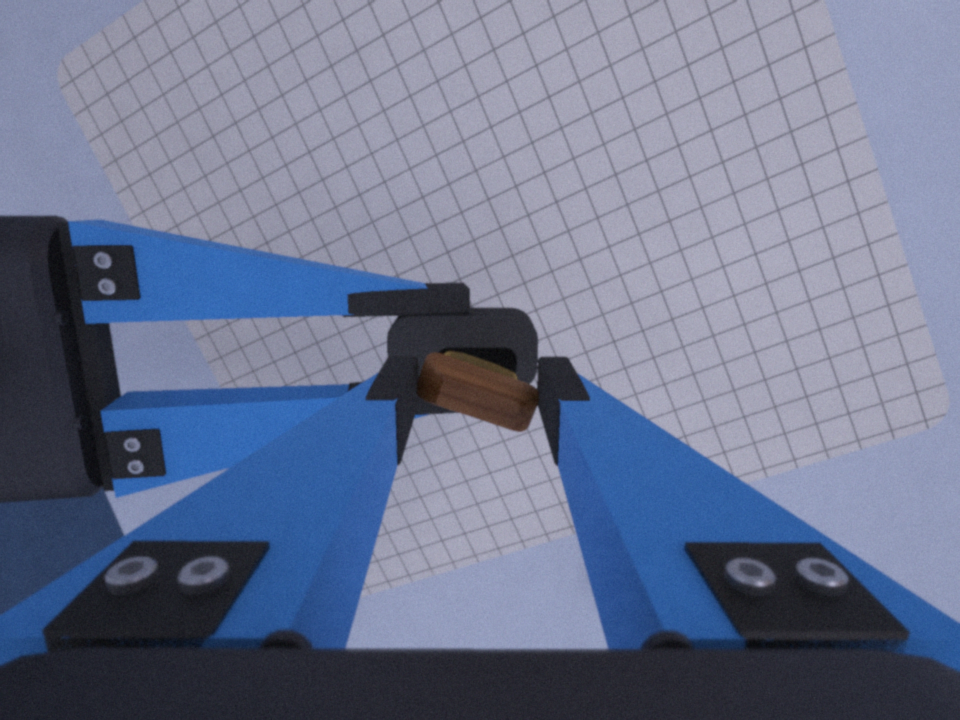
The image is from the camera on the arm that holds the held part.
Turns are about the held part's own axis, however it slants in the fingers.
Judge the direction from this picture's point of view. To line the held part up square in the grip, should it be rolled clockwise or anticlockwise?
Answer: anticlockwise
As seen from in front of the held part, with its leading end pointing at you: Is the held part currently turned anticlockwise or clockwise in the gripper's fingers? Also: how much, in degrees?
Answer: anticlockwise, 19 deg
